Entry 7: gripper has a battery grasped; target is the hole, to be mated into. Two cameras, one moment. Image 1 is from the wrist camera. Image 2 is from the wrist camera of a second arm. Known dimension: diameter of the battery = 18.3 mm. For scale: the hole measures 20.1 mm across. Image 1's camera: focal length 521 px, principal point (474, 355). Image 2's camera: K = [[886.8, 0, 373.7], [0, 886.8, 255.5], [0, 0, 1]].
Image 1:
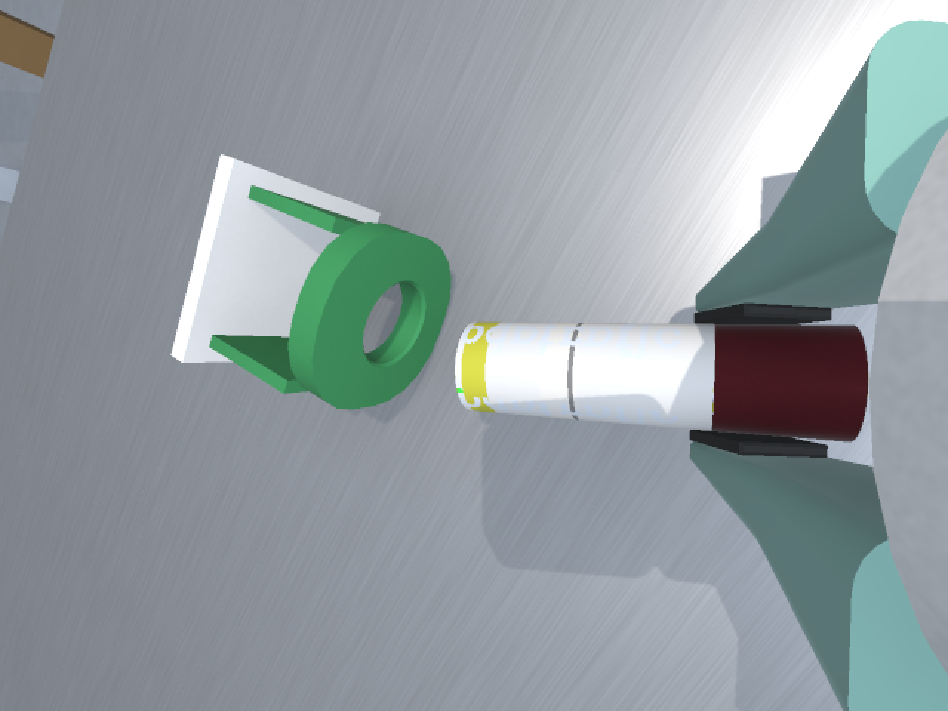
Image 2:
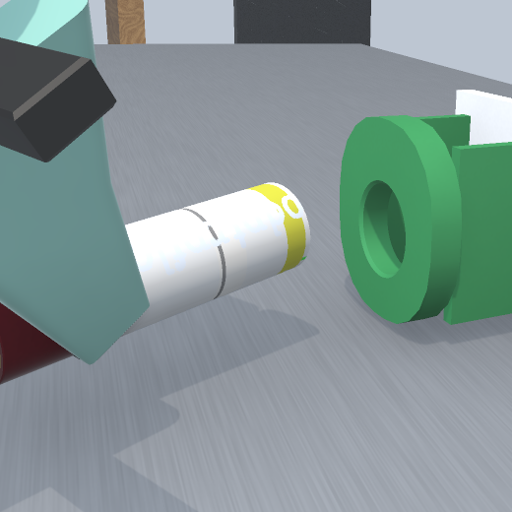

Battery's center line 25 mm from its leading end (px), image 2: (181, 259)
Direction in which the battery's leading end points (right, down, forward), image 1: [-0.92, -0.03, 0.40]
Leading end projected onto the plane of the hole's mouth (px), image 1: (386, 324)
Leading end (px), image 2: (280, 225)
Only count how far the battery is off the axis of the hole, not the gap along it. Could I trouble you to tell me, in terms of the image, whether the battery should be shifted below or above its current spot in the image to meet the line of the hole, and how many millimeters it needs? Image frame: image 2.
Below, 3 mm
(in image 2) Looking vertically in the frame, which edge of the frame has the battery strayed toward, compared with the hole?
The top edge
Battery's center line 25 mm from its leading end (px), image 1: (594, 371)
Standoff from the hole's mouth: 24 mm
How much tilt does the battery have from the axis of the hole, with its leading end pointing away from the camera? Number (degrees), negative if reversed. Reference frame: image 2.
19
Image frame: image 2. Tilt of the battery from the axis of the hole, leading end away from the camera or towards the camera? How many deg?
19 deg away
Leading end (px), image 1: (472, 366)
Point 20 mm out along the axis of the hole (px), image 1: (466, 358)
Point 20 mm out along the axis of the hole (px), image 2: (296, 239)
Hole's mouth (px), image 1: (396, 325)
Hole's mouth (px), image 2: (381, 229)
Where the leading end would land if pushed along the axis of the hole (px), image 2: (381, 213)
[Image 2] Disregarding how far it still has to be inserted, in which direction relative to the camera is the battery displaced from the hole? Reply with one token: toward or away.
toward
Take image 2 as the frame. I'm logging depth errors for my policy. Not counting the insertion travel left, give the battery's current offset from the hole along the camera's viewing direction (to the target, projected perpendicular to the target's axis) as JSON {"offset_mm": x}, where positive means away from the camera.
{"offset_mm": -1}
